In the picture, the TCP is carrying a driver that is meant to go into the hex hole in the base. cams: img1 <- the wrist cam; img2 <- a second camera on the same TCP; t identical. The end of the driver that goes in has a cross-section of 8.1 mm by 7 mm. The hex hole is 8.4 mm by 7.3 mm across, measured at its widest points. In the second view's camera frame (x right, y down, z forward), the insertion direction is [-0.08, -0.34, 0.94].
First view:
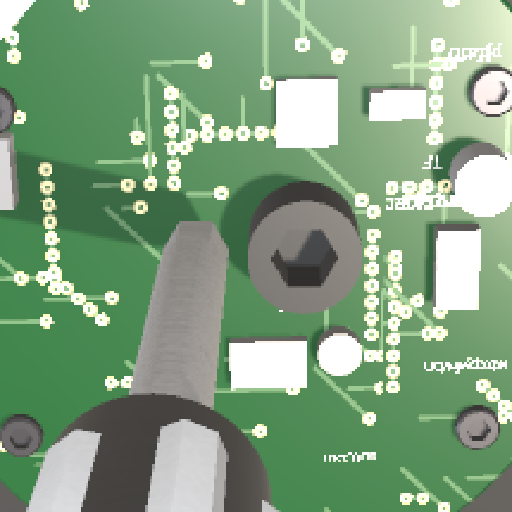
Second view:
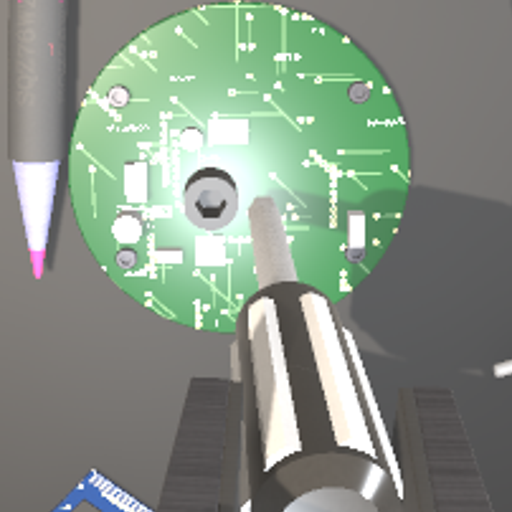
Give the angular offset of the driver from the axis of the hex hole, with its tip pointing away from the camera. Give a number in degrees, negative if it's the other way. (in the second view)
0
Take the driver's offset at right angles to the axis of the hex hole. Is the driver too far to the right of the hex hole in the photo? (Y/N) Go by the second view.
Y
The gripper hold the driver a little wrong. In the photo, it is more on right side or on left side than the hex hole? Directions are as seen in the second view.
Right side
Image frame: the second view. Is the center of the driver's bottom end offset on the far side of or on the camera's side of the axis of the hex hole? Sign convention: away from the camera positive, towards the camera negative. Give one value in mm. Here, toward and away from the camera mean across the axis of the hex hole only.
2.9
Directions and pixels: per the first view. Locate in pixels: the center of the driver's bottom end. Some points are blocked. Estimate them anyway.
[196, 248]
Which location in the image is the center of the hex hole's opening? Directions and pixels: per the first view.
[304, 258]
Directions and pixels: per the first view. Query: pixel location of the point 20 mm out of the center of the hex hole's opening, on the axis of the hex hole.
[307, 307]
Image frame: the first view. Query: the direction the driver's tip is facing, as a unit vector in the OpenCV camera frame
[0.08, -0.45, 0.89]
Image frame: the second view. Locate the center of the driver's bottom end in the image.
[263, 209]
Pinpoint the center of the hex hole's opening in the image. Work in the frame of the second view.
[210, 204]
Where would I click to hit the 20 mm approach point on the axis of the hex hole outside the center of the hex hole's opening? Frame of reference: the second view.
[211, 227]
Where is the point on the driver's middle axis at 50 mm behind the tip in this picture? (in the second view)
[277, 277]
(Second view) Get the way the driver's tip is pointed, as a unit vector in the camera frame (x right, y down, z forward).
[-0.08, -0.34, 0.94]
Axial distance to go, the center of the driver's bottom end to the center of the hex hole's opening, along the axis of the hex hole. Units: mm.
0.1 mm
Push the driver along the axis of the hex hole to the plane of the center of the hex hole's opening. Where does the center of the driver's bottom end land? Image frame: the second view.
[263, 209]
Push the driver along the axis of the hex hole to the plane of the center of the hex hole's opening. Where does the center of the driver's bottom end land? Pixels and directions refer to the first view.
[196, 248]
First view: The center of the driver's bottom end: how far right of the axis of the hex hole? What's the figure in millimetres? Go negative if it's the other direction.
-13.5
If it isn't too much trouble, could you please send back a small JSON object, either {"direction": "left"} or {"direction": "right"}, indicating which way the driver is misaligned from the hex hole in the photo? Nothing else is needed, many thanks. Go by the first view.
{"direction": "left"}
